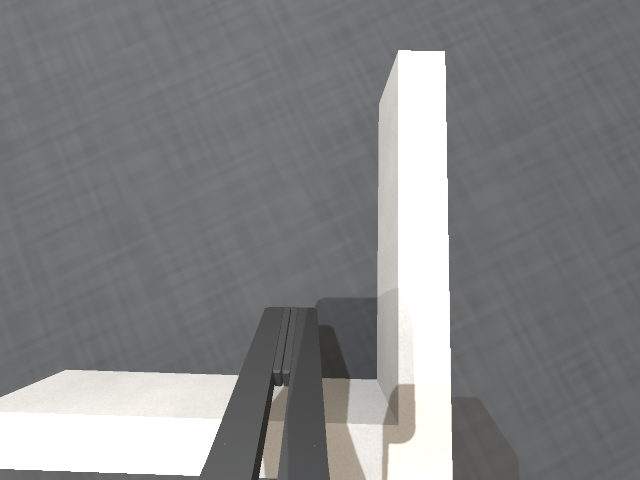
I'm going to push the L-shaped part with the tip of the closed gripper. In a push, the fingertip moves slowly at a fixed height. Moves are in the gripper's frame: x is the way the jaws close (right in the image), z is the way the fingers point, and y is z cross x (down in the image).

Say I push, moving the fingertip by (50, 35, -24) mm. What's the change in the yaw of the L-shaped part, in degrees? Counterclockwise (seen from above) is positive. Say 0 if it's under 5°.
0
